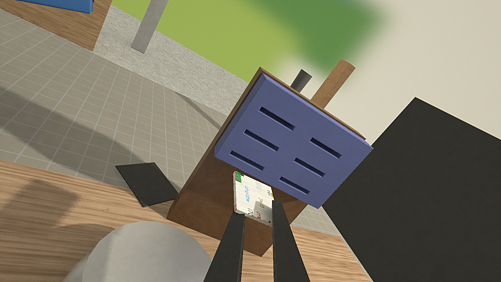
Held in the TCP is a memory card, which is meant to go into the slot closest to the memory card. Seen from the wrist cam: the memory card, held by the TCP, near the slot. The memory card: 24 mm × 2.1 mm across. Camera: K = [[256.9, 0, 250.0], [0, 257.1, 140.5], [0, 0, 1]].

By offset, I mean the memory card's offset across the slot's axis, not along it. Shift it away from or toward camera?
Toward
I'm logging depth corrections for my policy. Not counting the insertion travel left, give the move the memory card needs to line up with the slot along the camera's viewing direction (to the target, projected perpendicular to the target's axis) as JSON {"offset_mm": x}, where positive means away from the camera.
{"offset_mm": -1.2}
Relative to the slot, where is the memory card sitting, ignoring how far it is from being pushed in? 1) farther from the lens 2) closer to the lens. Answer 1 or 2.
1
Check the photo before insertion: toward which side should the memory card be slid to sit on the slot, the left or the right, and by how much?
The left, 1.5 mm
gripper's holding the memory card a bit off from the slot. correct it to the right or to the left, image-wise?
to the left
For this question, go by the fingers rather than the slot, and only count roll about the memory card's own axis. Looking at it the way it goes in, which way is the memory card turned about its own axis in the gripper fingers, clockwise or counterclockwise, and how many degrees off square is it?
31° clockwise
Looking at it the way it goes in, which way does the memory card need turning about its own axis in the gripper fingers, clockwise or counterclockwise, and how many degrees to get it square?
31° counterclockwise
